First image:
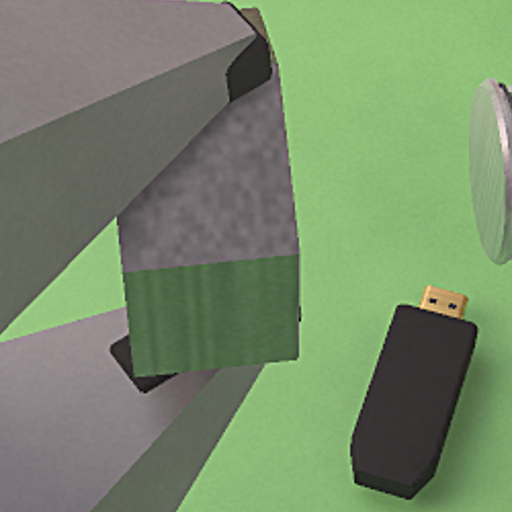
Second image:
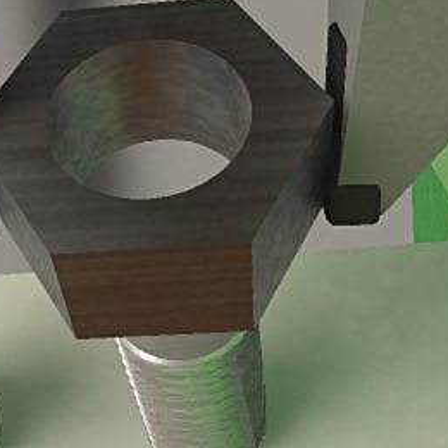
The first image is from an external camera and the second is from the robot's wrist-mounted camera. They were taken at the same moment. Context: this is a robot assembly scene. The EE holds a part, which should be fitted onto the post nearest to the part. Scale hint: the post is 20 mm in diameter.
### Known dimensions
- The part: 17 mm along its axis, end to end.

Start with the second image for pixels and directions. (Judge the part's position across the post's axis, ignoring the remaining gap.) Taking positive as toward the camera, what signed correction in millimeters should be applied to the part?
-1 mm

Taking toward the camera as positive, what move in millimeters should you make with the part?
-1 mm

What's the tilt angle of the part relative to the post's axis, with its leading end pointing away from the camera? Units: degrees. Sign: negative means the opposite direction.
-0.6

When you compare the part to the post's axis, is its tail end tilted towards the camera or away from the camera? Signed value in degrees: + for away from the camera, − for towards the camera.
+0.6

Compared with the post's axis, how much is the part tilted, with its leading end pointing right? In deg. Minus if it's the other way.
-2.0

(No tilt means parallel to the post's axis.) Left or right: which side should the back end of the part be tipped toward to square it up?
Left
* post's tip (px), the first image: (486, 173)
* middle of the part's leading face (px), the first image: (279, 181)
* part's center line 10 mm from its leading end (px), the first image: (182, 191)
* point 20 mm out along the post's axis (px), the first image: (294, 187)
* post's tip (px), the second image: (180, 297)
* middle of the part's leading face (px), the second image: (161, 211)
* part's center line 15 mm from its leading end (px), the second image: (148, 127)
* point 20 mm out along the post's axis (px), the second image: (162, 212)
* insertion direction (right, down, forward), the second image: [0.17, 0.58, 0.80]
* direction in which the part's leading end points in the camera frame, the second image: [0.14, 0.59, 0.79]
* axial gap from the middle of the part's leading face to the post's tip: 21 mm
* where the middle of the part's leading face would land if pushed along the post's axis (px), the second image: (180, 302)
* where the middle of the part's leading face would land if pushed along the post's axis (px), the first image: (484, 166)

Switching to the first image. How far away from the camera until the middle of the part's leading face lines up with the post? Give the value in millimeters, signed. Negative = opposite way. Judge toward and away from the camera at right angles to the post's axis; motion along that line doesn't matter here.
0
